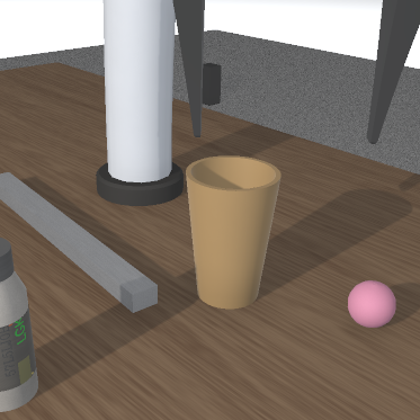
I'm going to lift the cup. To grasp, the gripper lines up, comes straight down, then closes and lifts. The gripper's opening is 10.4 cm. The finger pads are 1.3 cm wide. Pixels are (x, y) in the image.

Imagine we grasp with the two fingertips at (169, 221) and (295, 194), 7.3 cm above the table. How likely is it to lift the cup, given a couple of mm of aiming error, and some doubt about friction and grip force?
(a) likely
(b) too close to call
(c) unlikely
a
